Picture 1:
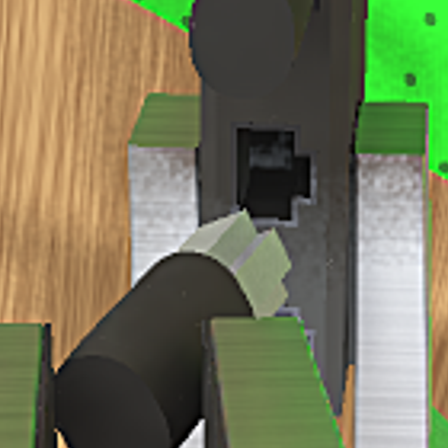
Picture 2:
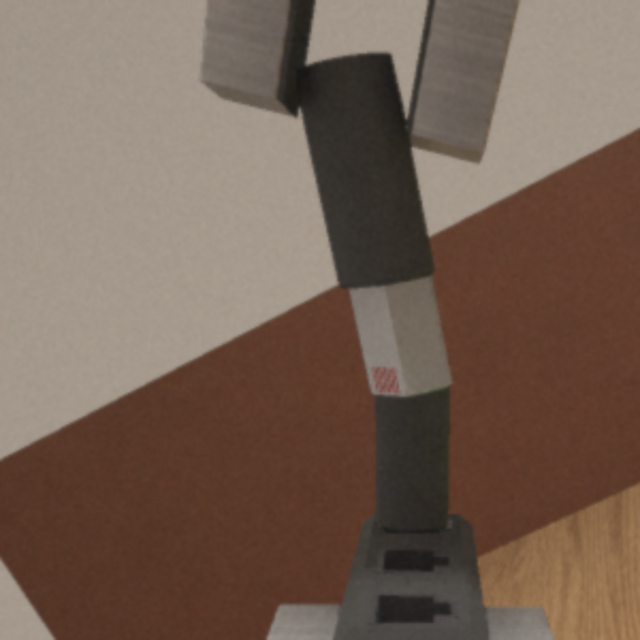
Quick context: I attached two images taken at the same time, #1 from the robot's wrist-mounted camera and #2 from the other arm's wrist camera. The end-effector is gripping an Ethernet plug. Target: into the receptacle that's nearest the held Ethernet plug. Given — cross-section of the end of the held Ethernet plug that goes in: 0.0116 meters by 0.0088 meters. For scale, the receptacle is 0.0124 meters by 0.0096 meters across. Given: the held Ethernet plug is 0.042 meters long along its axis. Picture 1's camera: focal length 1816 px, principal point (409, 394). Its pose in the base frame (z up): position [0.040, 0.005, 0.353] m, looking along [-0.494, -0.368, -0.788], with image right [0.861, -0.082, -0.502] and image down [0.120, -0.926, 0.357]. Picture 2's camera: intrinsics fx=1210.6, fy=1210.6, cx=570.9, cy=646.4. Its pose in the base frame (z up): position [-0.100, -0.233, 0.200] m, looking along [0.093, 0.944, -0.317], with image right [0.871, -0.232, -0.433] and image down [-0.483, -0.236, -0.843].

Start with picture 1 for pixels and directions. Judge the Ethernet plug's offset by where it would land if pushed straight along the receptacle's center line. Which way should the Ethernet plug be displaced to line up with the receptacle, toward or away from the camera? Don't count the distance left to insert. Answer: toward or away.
toward
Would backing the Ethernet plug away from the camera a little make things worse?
Yes
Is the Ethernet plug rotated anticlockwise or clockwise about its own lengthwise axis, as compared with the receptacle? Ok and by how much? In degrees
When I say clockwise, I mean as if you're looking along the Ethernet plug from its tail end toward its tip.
anticlockwise, 27°
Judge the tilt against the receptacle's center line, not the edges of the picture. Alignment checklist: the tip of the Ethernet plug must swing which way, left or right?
left
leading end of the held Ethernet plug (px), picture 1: (244, 260)
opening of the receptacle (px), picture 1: (265, 174)
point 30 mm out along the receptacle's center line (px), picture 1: (239, 260)
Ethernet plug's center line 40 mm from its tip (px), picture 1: (117, 409)
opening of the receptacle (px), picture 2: (409, 560)
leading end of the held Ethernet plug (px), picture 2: (410, 391)
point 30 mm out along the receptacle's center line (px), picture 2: (410, 354)
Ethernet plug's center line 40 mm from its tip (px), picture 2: (347, 83)
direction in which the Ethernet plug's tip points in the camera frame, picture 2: [0.16, 0.93, 0.34]
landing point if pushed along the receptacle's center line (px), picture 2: (409, 564)
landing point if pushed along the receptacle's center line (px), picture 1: (265, 189)
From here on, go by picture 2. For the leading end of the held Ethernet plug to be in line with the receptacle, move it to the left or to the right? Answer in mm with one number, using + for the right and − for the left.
0.0
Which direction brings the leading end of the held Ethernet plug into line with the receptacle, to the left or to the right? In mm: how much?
0.0 mm
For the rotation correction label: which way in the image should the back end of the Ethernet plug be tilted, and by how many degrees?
Right, 12°
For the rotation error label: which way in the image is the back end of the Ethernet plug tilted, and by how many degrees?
Left, 12°
